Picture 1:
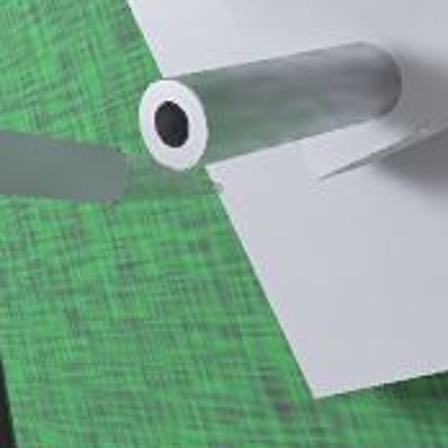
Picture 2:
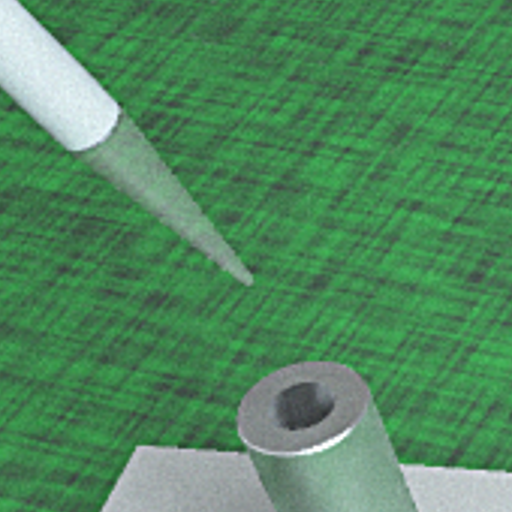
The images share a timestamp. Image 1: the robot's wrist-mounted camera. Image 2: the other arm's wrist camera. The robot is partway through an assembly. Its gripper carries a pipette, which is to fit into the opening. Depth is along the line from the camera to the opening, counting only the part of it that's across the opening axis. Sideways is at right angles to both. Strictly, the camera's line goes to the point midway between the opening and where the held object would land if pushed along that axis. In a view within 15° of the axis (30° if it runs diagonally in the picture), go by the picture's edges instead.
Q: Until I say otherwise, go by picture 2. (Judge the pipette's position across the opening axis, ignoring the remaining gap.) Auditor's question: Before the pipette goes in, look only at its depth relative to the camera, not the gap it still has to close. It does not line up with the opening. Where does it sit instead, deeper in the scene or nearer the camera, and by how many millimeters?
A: Deeper in the scene, 22 mm
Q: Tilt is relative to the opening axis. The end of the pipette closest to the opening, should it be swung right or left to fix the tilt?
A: It should be swung left.
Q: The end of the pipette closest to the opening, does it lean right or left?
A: It leans right.
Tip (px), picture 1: (219, 189)
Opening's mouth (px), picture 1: (171, 124)
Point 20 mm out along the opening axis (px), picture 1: (105, 139)
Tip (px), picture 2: (249, 281)
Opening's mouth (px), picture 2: (301, 405)
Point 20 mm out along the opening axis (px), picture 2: (258, 308)
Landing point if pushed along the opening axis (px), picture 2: (267, 322)
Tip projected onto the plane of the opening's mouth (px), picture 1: (247, 180)
